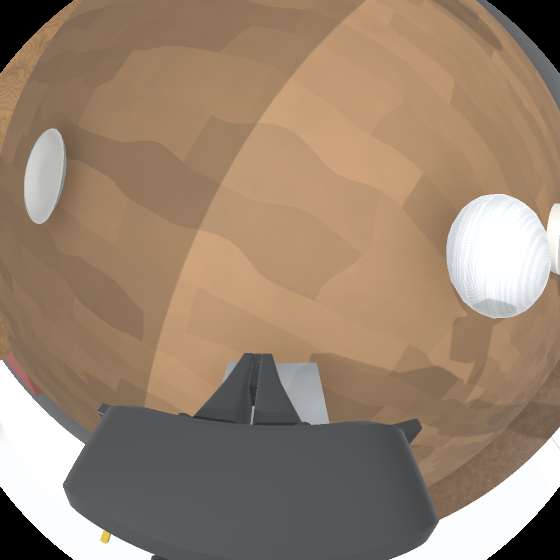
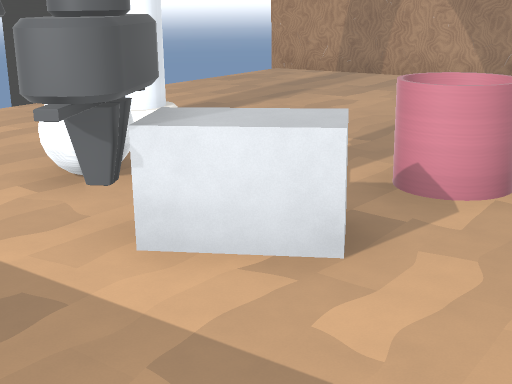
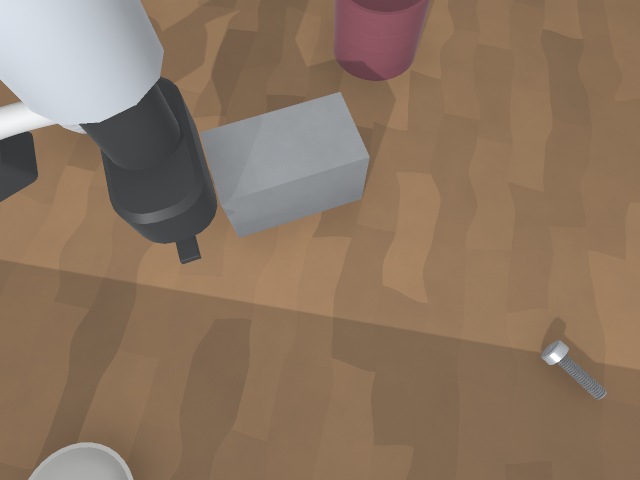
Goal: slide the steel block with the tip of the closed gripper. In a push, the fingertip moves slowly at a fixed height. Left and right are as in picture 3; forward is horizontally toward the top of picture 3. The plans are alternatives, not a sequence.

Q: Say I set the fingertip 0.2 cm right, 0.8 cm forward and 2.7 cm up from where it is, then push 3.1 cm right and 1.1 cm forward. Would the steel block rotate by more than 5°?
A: No.

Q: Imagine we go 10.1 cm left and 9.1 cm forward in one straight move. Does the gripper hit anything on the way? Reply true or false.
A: true

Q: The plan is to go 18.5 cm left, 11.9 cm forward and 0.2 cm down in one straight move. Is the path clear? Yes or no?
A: No
